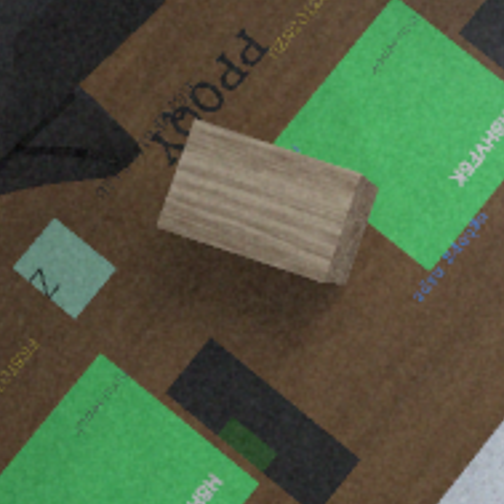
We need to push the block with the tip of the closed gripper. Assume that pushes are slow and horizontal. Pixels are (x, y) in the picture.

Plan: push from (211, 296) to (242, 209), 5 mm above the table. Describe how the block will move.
It slides, and turns clockwise by about 35° (seen from above).
